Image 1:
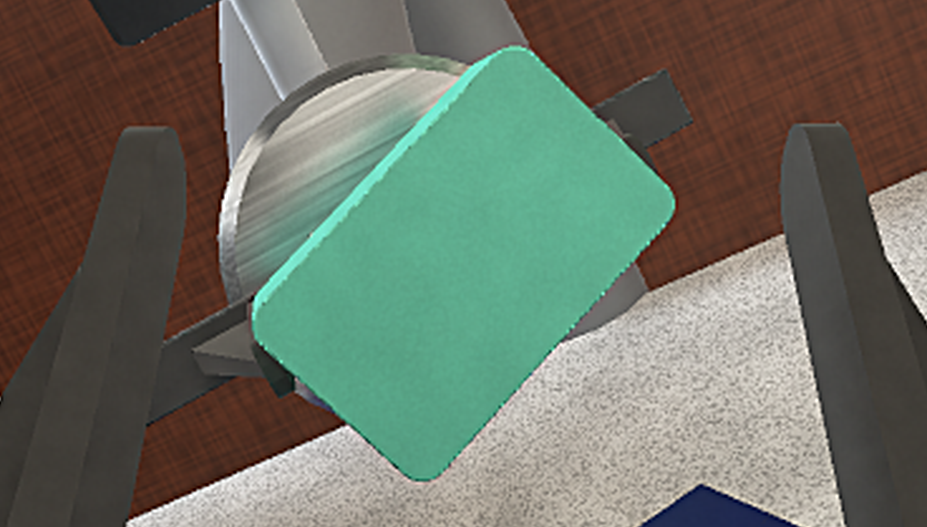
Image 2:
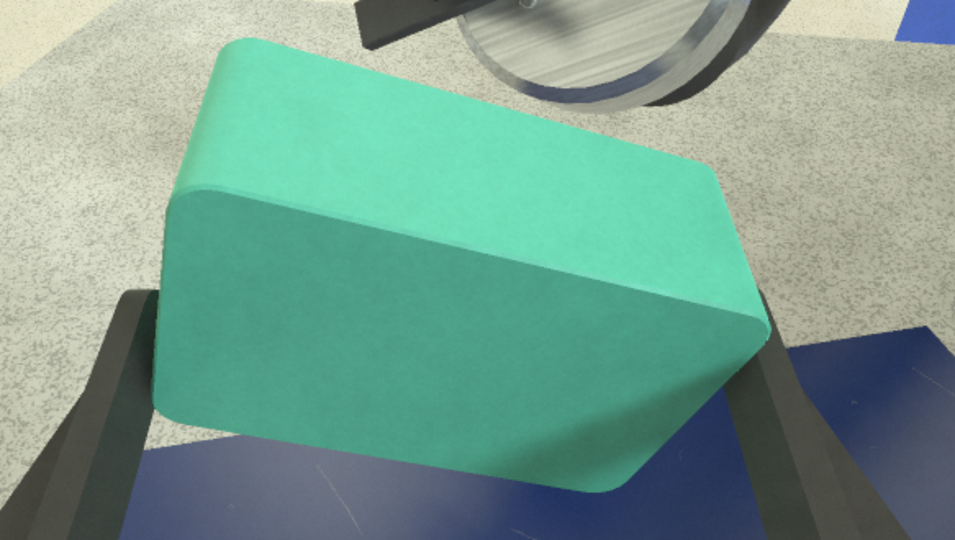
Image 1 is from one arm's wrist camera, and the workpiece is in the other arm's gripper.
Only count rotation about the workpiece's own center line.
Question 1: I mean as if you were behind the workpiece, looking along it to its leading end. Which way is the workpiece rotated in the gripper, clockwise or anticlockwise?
Clockwise
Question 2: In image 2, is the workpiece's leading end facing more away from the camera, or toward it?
Away
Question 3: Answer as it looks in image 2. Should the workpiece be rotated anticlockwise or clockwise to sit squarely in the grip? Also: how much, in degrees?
18.3° anticlockwise
